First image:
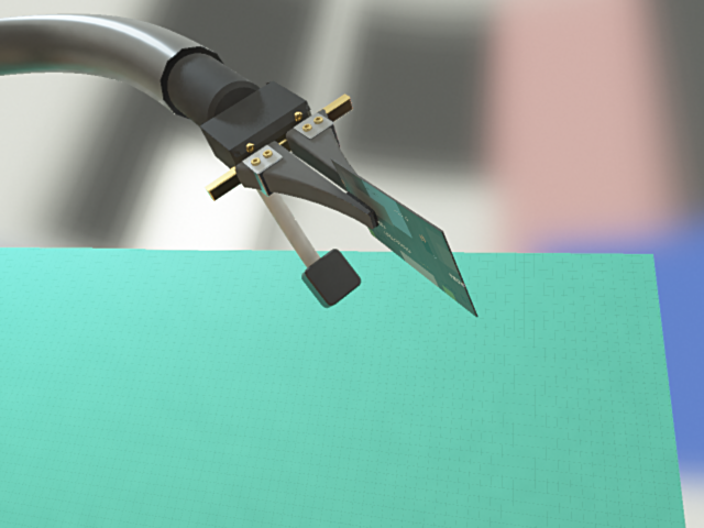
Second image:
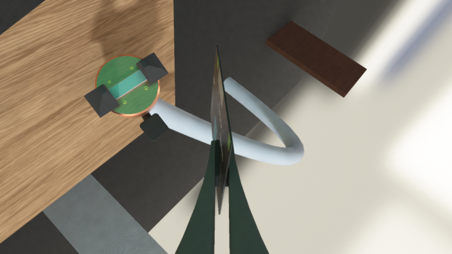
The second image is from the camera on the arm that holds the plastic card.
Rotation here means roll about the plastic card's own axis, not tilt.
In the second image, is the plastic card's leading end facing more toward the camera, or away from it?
Away
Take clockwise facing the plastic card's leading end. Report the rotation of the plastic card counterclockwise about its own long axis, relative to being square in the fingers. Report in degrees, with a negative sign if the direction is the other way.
+6
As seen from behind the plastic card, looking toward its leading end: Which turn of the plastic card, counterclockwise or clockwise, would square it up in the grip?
Counterclockwise
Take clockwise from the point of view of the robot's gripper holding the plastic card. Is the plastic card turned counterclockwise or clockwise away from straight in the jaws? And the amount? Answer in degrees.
Clockwise, 6°
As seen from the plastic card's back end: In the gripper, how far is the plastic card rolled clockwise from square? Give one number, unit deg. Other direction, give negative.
+6
